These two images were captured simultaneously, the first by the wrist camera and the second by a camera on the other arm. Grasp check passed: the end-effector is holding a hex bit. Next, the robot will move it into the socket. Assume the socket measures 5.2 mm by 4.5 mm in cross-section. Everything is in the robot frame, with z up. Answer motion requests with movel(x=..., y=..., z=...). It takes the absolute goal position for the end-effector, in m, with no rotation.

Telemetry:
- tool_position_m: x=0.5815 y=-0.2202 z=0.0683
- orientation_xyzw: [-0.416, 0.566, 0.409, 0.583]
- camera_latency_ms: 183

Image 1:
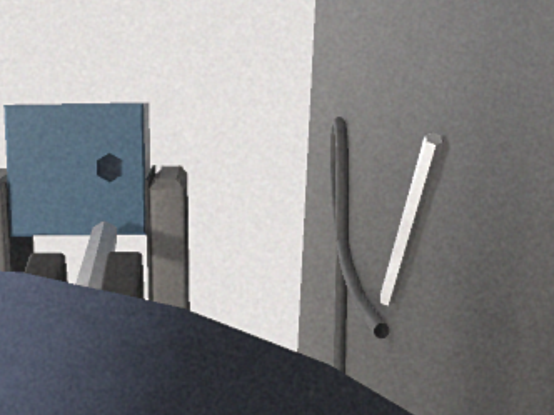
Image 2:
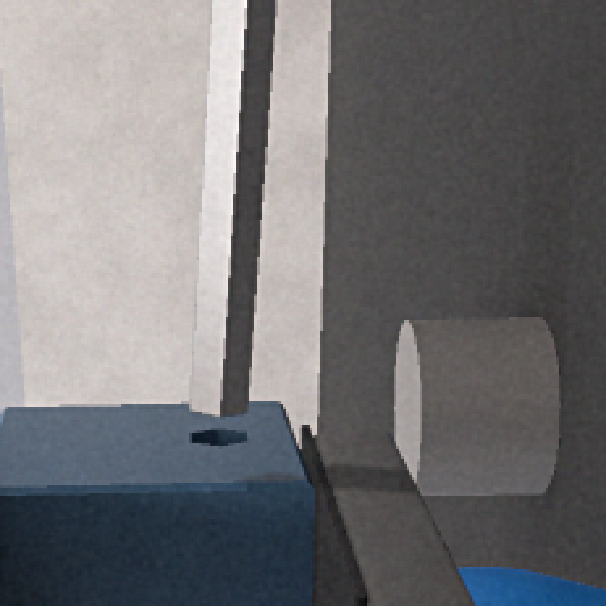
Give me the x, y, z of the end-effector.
x=0.5815 y=-0.2202 z=0.0683
